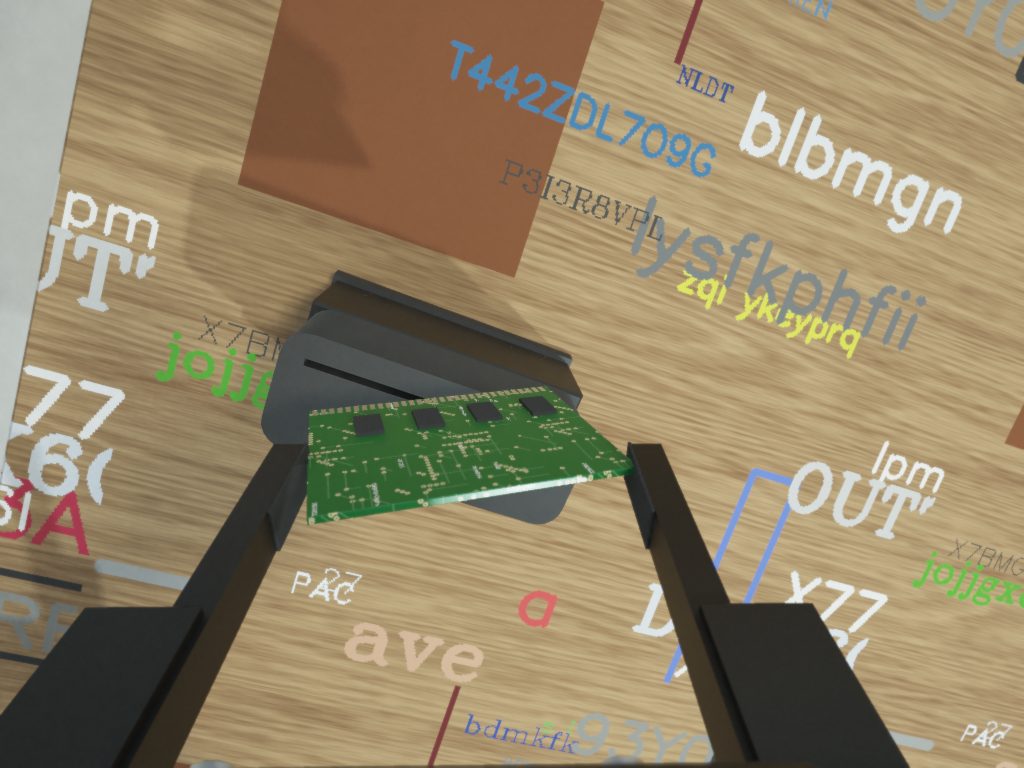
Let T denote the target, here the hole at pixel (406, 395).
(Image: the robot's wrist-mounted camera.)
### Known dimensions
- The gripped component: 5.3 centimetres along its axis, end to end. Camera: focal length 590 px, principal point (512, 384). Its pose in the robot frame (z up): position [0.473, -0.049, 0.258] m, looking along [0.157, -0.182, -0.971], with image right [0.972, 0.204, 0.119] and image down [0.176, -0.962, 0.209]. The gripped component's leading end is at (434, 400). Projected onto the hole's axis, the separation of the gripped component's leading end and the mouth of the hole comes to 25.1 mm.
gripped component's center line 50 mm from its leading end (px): (482, 486)

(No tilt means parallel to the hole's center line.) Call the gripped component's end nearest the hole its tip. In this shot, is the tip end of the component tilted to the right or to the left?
It's tilted to the left.

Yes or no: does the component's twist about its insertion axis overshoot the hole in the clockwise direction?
No

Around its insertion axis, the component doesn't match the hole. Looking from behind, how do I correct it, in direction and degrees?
Clockwise by 21°

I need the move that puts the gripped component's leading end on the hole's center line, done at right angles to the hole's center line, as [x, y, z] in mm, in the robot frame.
[-8.3, -10.1, -1.6]

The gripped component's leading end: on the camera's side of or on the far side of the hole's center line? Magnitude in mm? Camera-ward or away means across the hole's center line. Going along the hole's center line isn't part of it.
camera's side, 10.5 mm

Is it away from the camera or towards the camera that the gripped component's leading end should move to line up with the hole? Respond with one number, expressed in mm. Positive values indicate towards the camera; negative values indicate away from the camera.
-10.5
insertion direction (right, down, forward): [-0.07, -0.34, 0.94]

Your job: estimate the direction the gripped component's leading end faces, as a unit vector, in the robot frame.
[-0.20, 0.07, -0.98]

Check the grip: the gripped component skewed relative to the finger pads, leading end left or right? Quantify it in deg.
left, 17°

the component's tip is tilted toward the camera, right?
no

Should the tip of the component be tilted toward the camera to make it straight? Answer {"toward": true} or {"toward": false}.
{"toward": true}

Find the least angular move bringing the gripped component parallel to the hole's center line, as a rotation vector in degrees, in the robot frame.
[4, -13, -2]
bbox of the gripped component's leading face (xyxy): [313, 386, 541, 415]
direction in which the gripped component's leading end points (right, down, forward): [-0.30, -0.30, 0.90]

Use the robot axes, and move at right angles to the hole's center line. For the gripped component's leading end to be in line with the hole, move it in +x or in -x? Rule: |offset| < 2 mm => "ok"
-x
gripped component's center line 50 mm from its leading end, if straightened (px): (419, 497)
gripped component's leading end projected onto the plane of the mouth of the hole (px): (438, 370)
